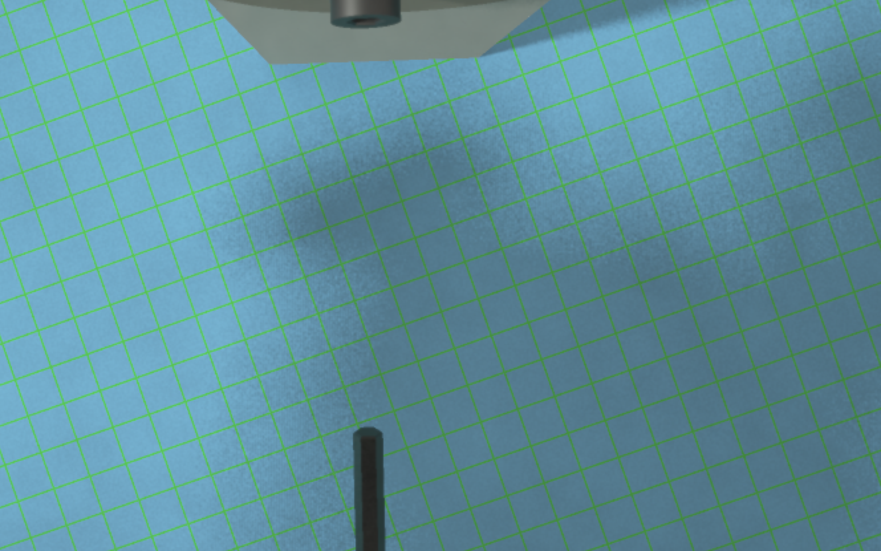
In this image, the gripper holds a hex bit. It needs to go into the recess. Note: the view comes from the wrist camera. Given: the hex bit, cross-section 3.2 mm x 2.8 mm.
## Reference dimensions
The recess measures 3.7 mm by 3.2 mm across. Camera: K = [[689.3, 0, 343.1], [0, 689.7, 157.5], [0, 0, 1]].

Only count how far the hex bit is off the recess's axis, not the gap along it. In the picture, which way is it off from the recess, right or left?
left
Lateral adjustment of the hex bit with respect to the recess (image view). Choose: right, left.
Right
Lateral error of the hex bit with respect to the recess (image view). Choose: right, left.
Left
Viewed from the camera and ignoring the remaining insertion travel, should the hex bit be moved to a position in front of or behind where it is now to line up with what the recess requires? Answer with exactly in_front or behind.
in_front
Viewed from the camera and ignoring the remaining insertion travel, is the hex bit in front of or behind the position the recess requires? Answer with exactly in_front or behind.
behind
